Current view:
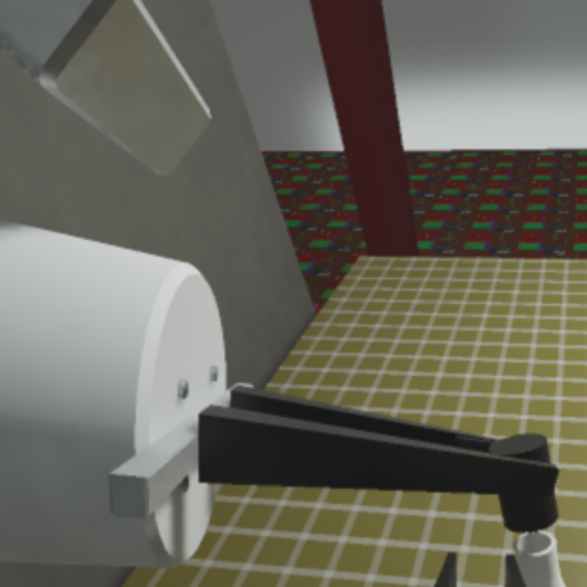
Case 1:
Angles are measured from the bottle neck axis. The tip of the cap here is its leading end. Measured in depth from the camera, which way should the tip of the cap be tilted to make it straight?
Away from the camera
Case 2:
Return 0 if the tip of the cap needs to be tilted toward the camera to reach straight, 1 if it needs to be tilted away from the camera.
1
